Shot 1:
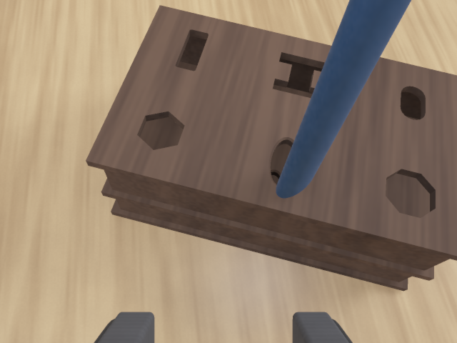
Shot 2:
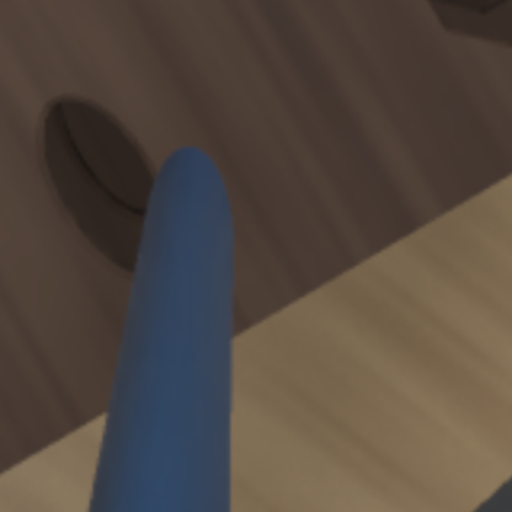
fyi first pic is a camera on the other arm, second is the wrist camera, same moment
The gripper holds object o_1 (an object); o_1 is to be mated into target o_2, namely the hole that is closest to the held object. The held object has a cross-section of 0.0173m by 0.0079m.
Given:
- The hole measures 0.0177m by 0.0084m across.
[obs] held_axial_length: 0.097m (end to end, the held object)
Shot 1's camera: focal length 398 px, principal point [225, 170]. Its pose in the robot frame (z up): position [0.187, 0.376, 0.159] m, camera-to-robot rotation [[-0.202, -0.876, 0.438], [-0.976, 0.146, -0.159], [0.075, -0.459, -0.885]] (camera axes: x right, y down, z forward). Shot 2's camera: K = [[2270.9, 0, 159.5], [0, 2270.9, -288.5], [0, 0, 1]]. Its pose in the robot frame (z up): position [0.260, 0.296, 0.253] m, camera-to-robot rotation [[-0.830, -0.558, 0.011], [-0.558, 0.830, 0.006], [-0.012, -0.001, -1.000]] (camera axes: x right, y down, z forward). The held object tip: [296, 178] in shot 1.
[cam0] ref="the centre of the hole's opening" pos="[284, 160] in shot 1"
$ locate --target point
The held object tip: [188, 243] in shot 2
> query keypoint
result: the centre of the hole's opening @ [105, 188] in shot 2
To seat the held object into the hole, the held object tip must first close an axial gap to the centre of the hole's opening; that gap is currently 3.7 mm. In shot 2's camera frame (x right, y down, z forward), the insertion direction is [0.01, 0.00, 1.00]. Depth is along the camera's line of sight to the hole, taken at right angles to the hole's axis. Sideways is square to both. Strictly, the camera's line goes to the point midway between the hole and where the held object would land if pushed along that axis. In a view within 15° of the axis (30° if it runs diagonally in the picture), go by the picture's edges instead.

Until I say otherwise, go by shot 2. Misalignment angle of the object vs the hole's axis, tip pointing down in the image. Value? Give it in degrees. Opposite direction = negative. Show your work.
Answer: Tip at [188, 243]
50 mm back along its center line: [171, 410]
If it were straight, that would be at [189, 417]
The difference has a component of 6.7 px up in the image
At about 14.92 px/mm, that's 6.7 / 14.92 = 0.4 mm
Its back end leans asin(0.4 / 50) = 0° that way
Answer: 0

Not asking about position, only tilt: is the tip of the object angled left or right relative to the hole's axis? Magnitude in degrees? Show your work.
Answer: Tip at [188, 243]
50 mm back along its center line: [171, 410]
If it were straight, that would be at [189, 417]
The difference has a component of 17.2 px left
At about 14.92 px/mm, that's 17.2 / 14.92 = 1.2 mm
Its back end leans asin(1.2 / 50) = 1° that way, so its tip points right
Answer: right, 1 deg

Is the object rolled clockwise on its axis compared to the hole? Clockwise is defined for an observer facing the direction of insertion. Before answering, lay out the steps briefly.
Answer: Across its tip, its midline runs from [144, 243] to [232, 244]
Matched to the hole, that would run from [150, 265] to [226, 221]
So it's rolled about 31° clockwise
Answer: yes

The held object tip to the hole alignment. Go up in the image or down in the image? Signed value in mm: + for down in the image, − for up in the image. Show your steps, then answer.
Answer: Tip at [188, 243], hole at [105, 188]
Gap along the axis ≈ 3.7 mm
Pushed straight in, it lands at [188, 234]
Its miss has a component of 45.4 px down in the image
Scale that way ≈ 11.03 px/mm
Offset = 45.4 / 11.03 = 4.1 mm
Answer: -4.1
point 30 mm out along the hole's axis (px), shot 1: [307, 105]
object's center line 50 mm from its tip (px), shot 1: [351, 63]
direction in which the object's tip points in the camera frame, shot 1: [-0.06, 0.48, 0.88]
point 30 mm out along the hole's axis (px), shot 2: [91, 269]
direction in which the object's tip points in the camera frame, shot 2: [0.04, 0.01, 1.00]
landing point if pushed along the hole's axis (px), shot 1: [293, 183]
